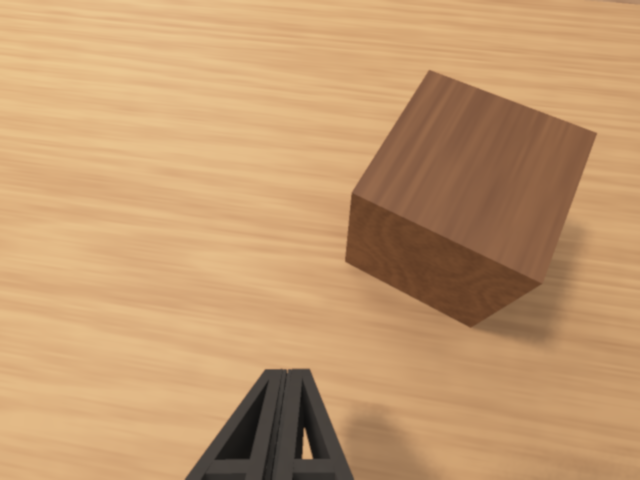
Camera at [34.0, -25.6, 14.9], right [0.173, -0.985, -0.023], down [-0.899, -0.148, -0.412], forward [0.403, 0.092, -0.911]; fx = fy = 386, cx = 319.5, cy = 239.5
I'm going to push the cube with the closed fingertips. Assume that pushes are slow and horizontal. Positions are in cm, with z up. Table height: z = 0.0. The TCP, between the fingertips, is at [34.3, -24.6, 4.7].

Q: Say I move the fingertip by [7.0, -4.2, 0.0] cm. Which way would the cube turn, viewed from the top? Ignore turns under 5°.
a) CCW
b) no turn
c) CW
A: b
